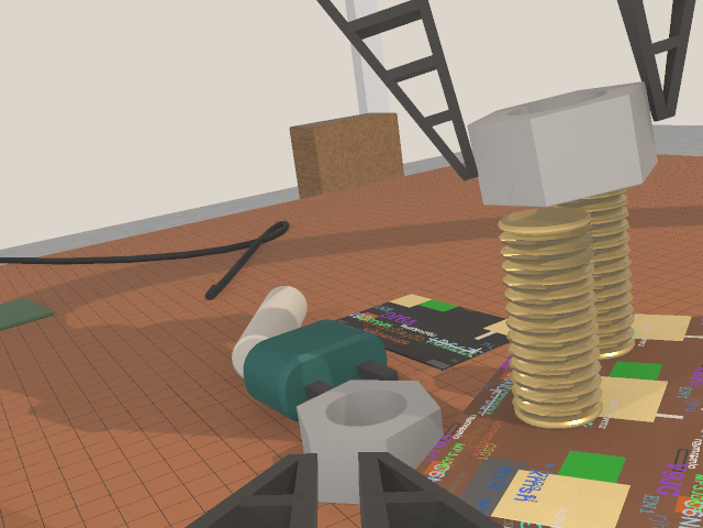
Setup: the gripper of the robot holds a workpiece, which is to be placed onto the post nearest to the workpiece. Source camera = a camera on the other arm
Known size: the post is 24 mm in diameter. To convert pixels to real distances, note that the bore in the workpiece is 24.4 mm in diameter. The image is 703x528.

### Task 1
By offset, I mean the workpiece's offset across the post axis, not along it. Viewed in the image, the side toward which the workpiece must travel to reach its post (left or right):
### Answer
Left
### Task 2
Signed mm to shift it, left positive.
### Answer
7.0 mm
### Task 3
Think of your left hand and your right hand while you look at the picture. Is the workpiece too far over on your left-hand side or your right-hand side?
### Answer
It's too far over on the right-hand side.
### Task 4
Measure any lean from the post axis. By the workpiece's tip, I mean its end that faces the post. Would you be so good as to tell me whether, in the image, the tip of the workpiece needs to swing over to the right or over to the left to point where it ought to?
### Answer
It needs to swing 6° over to the left.
